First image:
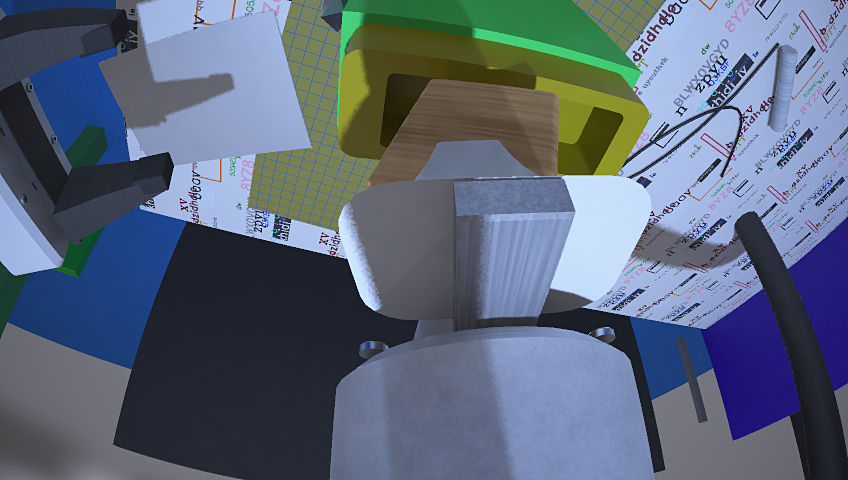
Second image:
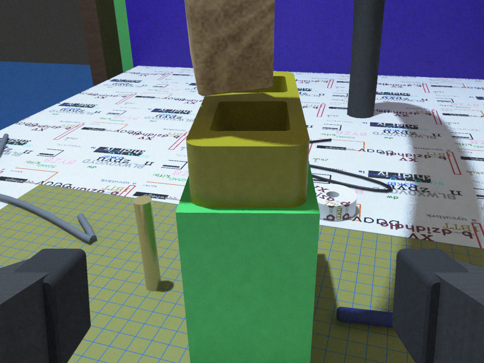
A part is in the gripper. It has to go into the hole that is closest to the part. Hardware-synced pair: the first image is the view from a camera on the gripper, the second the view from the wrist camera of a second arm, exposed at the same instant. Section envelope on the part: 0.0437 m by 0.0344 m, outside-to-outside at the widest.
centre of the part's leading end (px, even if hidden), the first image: (491, 127)
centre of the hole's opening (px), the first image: (439, 118)
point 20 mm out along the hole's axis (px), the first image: (441, 149)
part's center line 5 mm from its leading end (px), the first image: (489, 134)
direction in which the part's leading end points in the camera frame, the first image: [0.27, -0.72, 0.64]
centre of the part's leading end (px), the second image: (229, 69)
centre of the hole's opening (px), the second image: (251, 114)
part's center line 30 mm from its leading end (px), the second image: (226, 8)
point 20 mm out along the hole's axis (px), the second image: (250, 72)
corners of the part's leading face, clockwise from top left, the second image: (192, 53), (253, 46), (271, 88), (200, 96)
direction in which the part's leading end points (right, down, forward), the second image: [0.03, 0.73, 0.68]
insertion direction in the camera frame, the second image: [0.02, 0.90, 0.45]
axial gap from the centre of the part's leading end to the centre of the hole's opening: 17.8 mm
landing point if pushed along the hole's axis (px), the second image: (230, 105)
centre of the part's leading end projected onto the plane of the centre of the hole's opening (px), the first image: (484, 101)

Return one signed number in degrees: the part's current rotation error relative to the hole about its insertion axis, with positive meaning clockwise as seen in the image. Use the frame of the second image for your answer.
-12.3

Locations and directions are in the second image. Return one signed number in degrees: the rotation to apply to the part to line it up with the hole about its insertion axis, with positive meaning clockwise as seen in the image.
12.3

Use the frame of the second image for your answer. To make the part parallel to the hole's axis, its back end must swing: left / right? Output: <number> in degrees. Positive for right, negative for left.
0.6

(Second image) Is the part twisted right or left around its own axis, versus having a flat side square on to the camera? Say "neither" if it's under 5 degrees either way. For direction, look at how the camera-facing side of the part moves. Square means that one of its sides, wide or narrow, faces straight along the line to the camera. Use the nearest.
right

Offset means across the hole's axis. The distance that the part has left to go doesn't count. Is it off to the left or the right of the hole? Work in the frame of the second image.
left

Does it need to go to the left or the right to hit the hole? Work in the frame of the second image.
right

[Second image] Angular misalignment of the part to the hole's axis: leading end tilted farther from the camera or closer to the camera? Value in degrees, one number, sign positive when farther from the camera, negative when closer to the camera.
16.6

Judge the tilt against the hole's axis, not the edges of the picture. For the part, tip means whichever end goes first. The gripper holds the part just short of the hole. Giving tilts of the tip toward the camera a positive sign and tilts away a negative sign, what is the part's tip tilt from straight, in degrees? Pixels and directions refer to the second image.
-16.6°

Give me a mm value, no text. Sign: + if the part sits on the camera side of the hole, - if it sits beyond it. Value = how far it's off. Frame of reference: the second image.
-16.3

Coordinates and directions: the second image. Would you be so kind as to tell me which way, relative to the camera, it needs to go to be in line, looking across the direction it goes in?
Toward the camera

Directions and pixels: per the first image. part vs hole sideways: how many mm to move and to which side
18.5 mm, left

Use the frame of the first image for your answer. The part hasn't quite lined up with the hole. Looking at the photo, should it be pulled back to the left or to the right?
It should be pulled back to the left.
